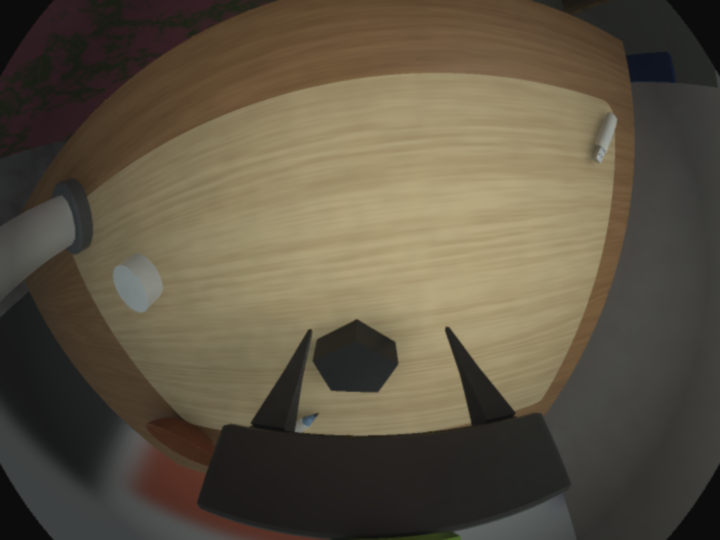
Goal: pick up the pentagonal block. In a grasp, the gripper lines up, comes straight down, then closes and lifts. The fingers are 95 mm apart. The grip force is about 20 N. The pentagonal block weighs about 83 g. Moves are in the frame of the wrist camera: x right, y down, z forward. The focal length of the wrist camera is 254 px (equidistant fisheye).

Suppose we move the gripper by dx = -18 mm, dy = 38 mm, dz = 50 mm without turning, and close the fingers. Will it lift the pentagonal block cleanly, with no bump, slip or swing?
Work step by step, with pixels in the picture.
Open fingertips: [304, 356] and [407, 356]
Their height above the table: 7 mm
Way in: clear.
The fingers overlap it by 20 mm from their tips.
Width at the pads: 63 mm
Once gripped, the pads press on it about 20° from head-on.
Weight: about 83 g
Center of mass: [355, 360], 3 mm horizontally from the middle of where it's gripped
The pads can hold that.
Answer: Yes
